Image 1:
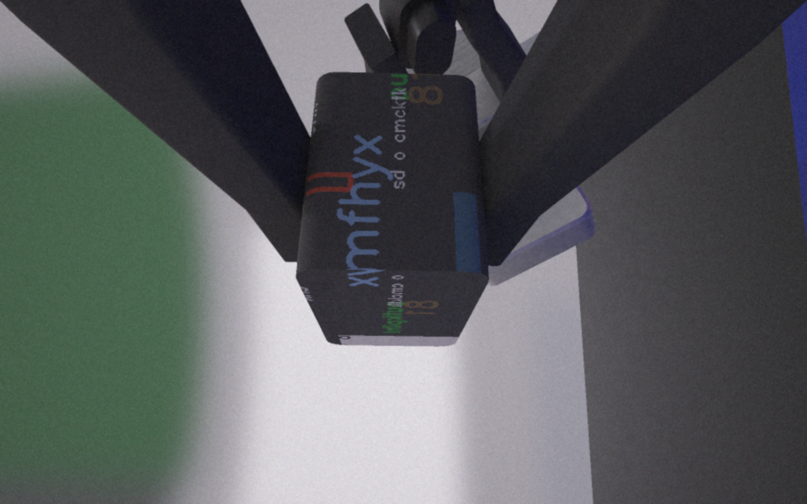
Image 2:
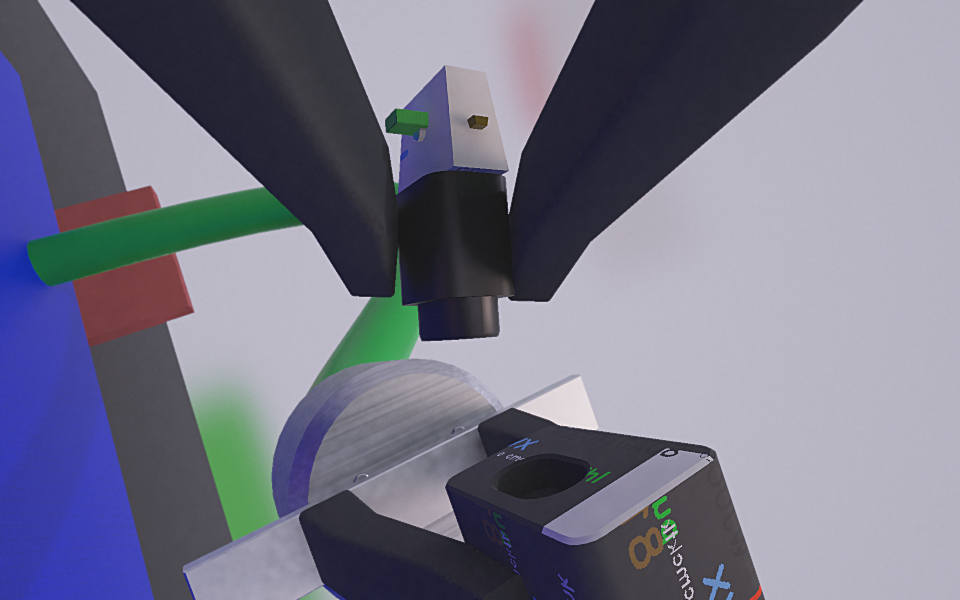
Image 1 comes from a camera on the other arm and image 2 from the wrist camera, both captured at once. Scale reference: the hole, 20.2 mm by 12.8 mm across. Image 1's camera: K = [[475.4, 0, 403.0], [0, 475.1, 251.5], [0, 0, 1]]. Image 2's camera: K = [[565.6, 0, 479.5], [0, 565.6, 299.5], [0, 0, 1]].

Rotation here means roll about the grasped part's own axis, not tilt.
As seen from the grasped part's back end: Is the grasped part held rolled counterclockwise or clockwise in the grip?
counterclockwise

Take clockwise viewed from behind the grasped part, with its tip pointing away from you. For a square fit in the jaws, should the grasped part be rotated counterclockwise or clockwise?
clockwise
